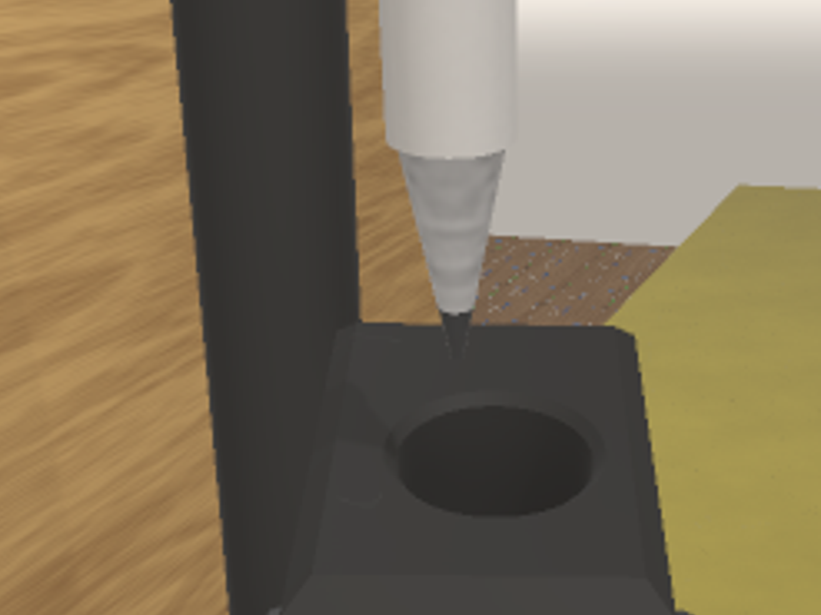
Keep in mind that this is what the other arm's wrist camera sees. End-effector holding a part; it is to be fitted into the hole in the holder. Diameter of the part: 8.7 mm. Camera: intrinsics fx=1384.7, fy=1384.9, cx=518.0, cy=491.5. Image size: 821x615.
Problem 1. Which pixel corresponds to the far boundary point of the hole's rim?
(494,396)
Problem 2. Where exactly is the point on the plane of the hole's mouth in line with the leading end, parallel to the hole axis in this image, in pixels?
(458,471)
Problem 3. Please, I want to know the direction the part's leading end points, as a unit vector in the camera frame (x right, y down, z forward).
[0.00, 0.84, 0.54]
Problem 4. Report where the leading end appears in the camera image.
(457,357)
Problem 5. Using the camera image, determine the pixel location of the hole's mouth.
(495,450)
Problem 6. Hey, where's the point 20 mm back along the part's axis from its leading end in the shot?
(449,78)
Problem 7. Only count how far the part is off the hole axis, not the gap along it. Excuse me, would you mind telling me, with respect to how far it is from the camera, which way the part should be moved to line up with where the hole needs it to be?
Farther from the camera
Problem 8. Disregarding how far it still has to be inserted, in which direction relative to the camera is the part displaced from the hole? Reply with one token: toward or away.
toward
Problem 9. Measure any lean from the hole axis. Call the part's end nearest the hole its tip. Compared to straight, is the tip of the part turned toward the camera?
Yes
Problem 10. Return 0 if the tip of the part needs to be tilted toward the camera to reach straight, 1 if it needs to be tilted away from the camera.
1
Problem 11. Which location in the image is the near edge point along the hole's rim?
(496,509)
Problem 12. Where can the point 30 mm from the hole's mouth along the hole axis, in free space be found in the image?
(499,72)
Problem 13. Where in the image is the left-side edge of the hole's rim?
(395,449)
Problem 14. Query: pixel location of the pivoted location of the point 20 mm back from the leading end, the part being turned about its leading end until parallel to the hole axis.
(454,85)
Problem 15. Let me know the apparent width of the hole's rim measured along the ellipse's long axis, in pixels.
199 px
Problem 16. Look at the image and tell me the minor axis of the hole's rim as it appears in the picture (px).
112 px
